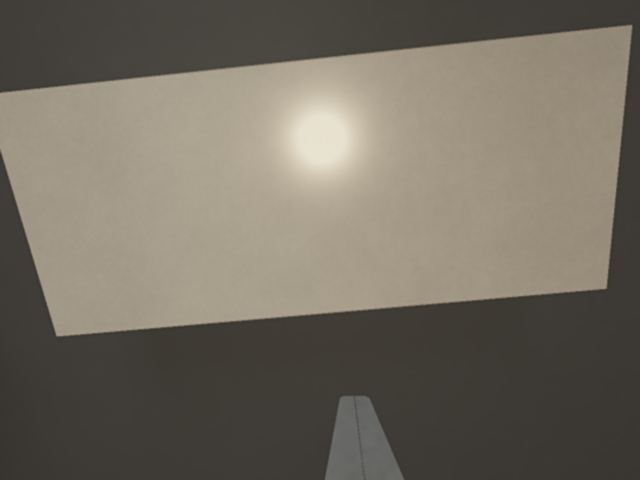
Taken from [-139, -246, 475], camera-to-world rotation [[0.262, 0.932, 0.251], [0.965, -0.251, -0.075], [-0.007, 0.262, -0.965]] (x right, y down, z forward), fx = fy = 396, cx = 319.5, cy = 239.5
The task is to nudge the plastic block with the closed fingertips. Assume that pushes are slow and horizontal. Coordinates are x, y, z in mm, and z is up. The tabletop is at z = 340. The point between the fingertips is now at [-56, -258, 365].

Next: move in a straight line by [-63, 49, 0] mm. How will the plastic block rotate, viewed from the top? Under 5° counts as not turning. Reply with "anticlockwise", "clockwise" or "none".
anticlockwise

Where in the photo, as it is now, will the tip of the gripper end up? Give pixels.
[473, 170]

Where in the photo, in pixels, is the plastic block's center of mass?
[315, 186]

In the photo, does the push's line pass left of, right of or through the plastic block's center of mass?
Right of it
